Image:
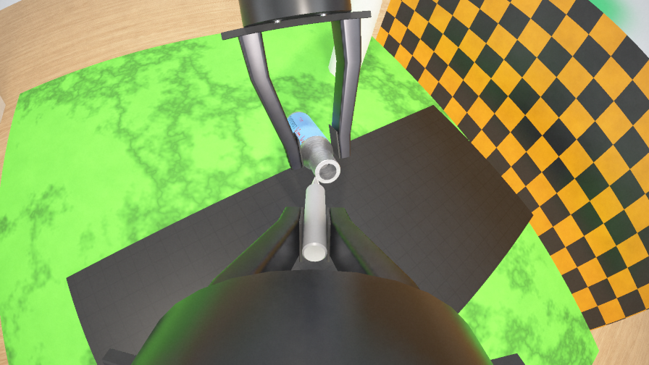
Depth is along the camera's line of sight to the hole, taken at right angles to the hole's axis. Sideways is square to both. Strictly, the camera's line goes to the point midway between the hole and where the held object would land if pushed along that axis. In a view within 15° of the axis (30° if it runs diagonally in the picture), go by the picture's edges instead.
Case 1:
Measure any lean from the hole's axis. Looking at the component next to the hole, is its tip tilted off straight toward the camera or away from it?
Its tip is tilted off away from the camera.

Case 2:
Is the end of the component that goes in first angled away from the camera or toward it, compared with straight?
away

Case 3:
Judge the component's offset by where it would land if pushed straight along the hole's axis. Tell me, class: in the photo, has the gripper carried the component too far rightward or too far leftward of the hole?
It has carried it too far leftward.

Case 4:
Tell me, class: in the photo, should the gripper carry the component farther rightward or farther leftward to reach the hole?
It should carry it farther rightward.

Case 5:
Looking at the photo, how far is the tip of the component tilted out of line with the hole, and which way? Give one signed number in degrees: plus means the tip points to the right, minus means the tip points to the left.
12°

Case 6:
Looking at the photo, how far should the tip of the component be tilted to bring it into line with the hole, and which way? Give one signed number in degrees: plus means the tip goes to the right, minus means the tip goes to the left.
-12°

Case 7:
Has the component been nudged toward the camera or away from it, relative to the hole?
Toward it
